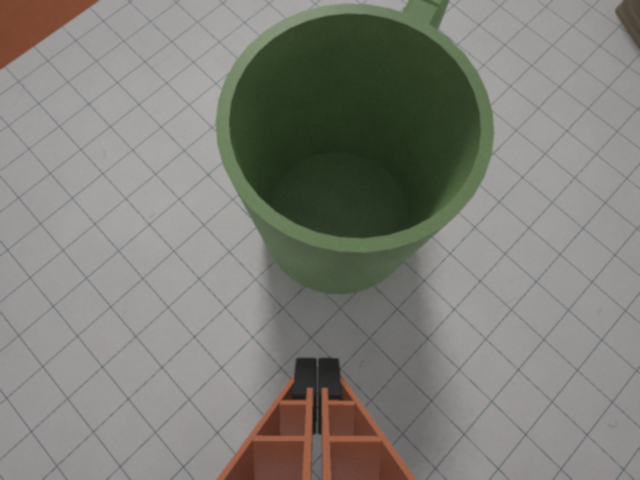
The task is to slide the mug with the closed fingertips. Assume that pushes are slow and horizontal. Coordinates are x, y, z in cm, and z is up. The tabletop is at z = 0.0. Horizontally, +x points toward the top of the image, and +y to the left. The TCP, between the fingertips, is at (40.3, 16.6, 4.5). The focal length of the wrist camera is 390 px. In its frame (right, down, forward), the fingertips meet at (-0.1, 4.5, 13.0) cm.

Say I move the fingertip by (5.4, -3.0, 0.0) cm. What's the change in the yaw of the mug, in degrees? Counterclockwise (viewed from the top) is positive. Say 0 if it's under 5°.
19
